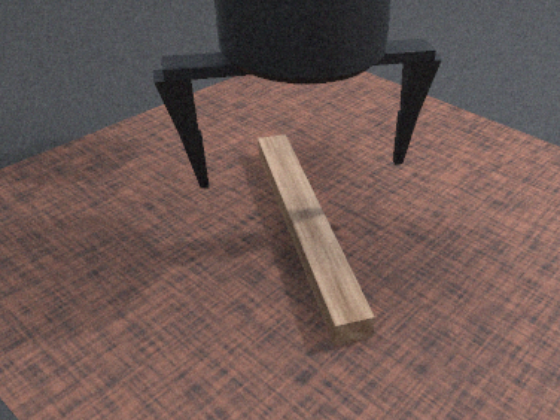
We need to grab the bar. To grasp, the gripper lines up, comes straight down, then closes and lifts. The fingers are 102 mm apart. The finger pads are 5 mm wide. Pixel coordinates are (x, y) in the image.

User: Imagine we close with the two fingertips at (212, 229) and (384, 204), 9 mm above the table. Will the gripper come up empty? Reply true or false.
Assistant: false
